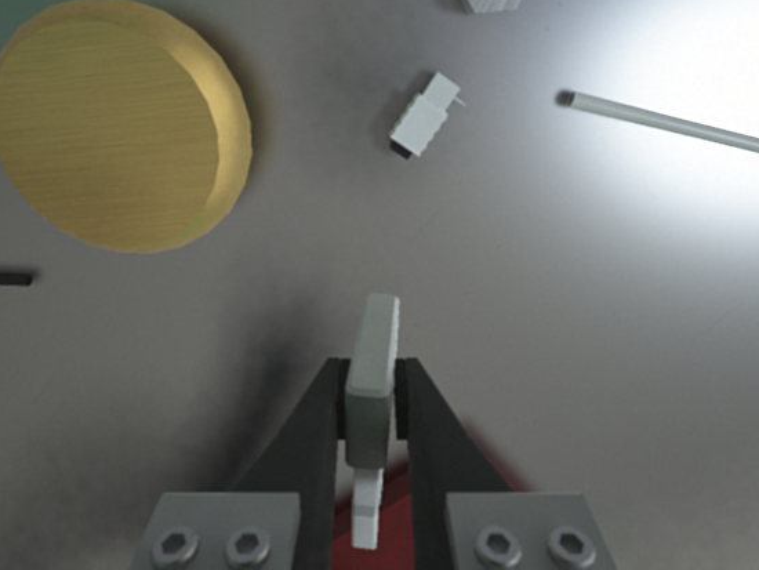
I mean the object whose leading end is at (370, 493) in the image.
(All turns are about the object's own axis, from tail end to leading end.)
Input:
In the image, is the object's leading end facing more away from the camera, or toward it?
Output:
away

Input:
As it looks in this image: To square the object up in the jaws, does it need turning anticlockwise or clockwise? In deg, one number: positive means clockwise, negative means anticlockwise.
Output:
-6

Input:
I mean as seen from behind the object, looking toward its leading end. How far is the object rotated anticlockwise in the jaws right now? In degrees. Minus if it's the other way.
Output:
-6
